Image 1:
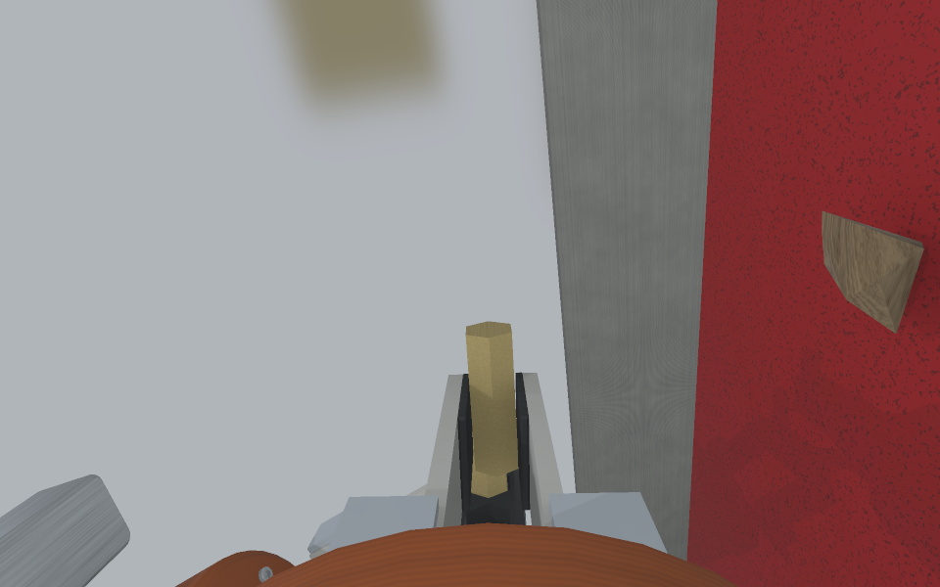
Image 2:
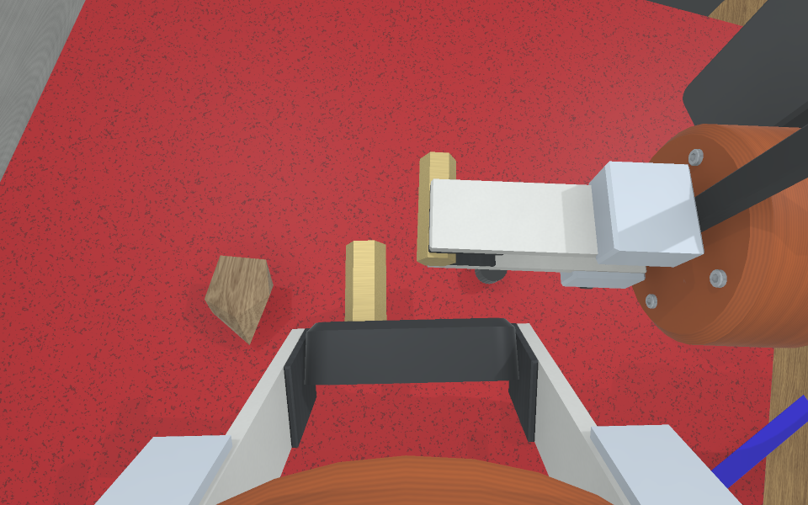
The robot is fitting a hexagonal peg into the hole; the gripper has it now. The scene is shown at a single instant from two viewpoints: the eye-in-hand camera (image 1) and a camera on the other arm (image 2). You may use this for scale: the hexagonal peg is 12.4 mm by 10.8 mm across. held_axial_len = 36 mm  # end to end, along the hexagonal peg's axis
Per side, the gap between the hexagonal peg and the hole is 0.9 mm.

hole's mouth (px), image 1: (487, 519)
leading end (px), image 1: (496, 462)
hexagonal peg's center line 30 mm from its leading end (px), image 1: (489, 351)
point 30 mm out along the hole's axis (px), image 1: (476, 416)
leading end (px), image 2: (436, 262)
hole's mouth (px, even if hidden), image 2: (422, 323)
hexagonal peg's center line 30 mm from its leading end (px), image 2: (437, 175)
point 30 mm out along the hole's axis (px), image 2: (420, 226)
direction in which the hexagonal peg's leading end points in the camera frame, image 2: [-0.03, 0.96, -0.28]
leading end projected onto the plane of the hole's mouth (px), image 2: (438, 324)
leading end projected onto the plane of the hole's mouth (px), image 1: (503, 530)
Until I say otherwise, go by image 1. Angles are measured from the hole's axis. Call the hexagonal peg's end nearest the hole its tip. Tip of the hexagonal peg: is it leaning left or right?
Left.
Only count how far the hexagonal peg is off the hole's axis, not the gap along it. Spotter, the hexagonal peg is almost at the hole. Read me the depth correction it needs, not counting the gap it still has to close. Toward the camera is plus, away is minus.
-5 mm
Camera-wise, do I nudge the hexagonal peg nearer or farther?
farther
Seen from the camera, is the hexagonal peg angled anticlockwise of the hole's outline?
Yes
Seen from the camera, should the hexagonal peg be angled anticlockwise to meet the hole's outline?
No
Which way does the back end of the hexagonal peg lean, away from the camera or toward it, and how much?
Toward the camera, 3 degrees.
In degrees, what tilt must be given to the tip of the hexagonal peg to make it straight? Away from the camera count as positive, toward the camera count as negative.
-3°
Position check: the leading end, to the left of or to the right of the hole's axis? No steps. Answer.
right
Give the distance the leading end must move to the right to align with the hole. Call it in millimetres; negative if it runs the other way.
-4
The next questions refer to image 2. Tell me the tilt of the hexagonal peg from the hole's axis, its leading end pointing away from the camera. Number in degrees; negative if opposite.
-2
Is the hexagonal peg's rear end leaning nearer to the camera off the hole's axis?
no
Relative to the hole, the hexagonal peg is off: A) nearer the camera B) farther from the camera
B
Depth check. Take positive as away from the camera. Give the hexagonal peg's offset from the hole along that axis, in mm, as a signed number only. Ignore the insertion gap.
+5
